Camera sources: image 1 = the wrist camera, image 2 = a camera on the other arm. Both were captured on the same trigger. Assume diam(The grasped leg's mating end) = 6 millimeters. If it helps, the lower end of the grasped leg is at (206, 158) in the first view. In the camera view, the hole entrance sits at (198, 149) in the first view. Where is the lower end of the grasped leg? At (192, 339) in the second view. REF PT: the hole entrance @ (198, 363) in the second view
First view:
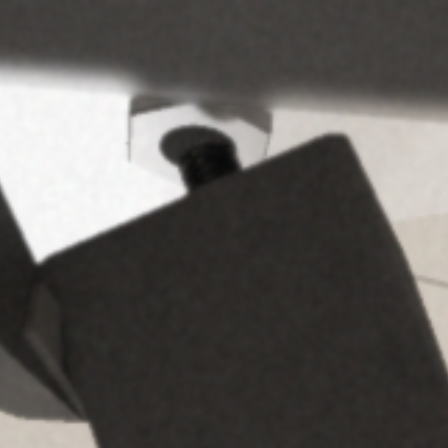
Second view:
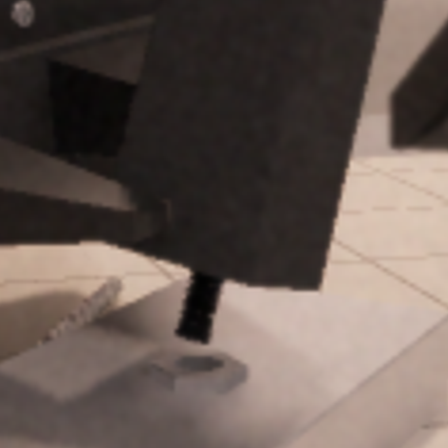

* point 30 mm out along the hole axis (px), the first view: (199, 437)
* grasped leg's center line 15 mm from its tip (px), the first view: (255, 296)
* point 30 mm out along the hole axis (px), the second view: (202, 171)
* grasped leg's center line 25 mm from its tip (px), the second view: (230, 182)
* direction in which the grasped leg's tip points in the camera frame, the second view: [-0.23, 0.97, 0.05]
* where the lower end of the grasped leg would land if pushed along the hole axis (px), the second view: (191, 357)
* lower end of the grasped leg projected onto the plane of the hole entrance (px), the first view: (206, 131)

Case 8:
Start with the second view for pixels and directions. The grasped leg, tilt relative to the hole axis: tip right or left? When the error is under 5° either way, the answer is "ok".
left

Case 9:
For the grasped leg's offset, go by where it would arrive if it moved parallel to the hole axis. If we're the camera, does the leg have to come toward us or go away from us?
toward us

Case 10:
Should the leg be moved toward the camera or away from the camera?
toward the camera

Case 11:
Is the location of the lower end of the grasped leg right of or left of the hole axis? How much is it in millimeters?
1.1 mm left

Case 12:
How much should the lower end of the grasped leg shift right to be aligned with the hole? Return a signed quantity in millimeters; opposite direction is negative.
1.1

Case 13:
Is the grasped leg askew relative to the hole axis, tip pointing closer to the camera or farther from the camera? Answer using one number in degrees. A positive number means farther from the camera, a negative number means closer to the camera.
-10.1
